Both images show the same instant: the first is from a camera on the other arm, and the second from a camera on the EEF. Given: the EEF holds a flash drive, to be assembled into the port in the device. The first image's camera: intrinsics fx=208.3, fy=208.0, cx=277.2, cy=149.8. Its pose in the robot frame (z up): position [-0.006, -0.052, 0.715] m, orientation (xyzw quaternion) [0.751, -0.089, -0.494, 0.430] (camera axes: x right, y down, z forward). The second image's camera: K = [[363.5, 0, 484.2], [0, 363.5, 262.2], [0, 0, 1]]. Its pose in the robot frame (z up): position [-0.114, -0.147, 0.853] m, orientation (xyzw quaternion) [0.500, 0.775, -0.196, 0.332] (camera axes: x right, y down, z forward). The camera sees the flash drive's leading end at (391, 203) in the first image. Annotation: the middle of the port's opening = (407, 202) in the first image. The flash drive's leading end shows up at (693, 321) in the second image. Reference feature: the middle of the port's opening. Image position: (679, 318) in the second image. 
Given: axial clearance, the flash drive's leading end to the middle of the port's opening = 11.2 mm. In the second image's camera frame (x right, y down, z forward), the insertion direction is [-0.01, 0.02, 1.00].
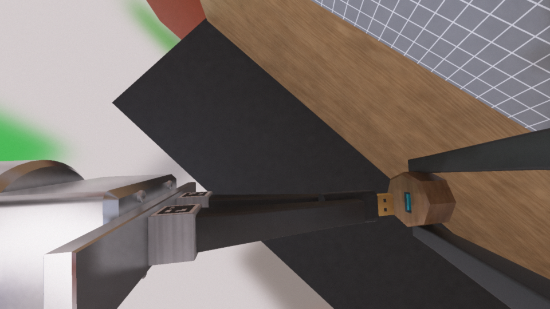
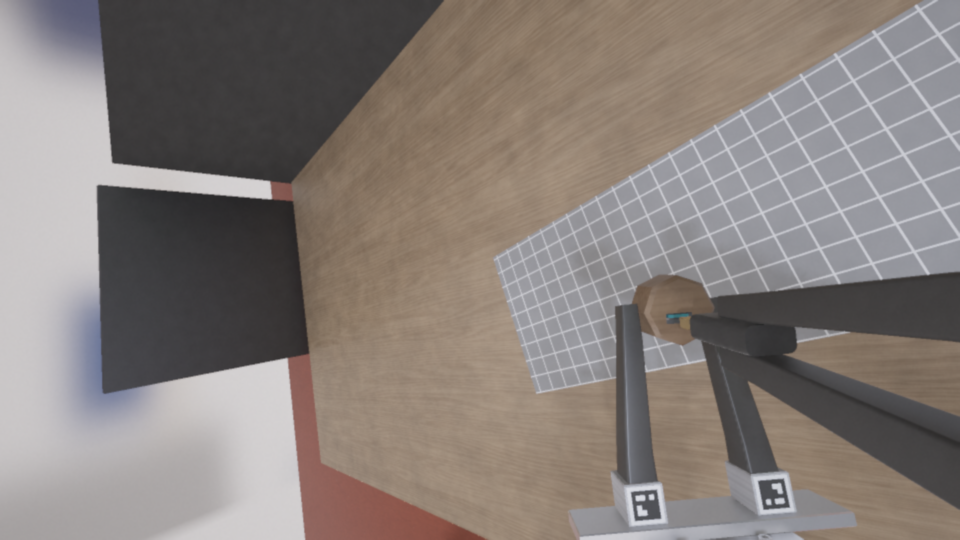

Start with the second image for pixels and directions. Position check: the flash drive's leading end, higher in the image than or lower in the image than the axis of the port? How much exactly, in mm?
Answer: 0 mm
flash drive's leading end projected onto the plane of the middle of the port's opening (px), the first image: (407, 202)
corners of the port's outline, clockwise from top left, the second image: (665, 313), (691, 311), (692, 322), (666, 324)
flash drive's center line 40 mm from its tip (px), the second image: (762, 337)
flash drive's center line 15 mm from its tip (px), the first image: (368, 205)
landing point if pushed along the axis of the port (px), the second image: (679, 318)
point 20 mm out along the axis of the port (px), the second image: (705, 324)
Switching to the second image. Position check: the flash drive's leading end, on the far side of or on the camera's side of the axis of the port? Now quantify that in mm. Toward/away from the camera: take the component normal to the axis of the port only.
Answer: 0 mm
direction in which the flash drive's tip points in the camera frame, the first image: [0.99, -0.03, 0.17]
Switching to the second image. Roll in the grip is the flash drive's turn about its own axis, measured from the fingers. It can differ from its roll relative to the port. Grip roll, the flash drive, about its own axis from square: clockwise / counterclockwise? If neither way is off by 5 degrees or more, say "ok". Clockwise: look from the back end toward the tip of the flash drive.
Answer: ok
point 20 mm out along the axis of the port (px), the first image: (377, 204)
